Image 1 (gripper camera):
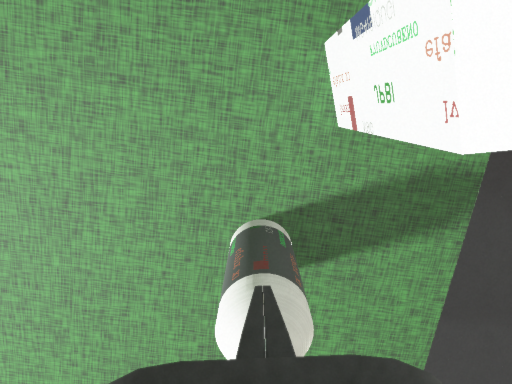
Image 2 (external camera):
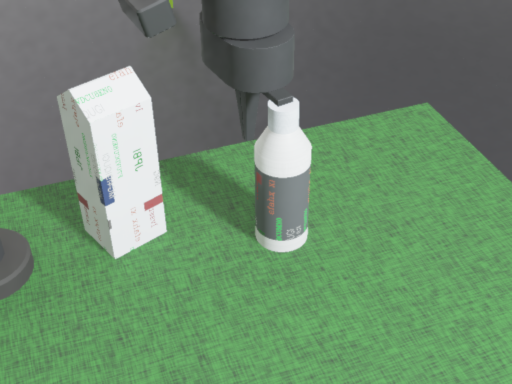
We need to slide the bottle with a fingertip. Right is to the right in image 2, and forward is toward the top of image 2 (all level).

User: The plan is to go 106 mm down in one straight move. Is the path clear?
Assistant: No.
